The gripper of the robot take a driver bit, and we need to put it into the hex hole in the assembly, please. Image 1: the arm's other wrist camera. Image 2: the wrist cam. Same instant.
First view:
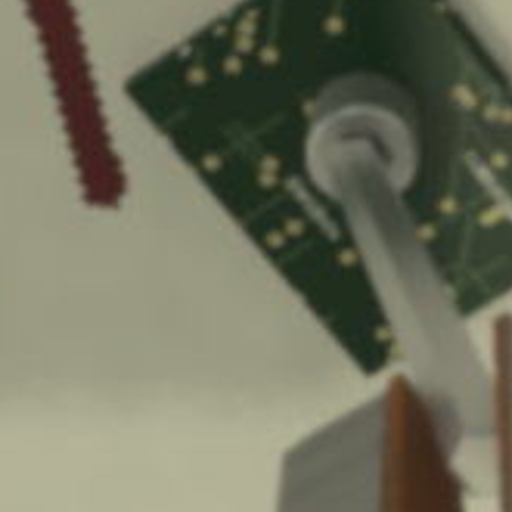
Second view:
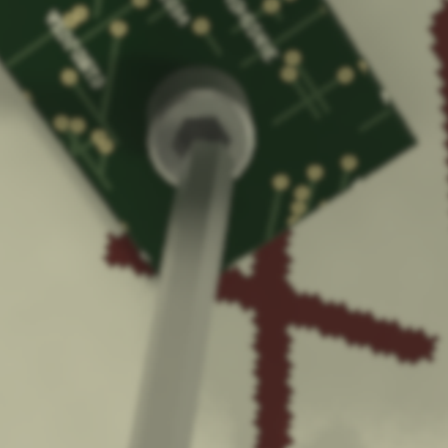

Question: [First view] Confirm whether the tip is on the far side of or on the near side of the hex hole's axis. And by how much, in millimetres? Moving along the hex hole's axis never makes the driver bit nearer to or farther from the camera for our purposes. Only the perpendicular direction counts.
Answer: Near side, 0.6 mm
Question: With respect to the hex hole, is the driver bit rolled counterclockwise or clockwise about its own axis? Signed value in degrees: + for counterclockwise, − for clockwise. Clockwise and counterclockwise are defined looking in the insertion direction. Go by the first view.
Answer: -2
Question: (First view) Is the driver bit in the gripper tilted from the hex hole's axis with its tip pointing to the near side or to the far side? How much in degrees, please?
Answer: Far side, 13°
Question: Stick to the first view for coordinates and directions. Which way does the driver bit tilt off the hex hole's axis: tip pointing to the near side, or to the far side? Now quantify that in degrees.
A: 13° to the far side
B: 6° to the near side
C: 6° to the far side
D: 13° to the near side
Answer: A
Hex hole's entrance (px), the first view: (361, 158)
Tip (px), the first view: (354, 163)
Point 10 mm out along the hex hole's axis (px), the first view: (358, 225)
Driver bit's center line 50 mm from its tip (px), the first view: (461, 400)
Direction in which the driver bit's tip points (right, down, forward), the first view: [-0.15, -0.35, 0.92]
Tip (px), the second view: (208, 160)
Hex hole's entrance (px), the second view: (201, 142)
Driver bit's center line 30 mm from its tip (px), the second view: (165, 413)
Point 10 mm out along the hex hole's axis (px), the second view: (208, 191)
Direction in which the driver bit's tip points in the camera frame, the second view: [0.12, -0.70, 0.70]
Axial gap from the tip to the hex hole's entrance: 2.0 mm
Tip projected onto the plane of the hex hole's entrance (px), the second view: (207, 150)
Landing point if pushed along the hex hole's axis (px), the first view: (355, 150)
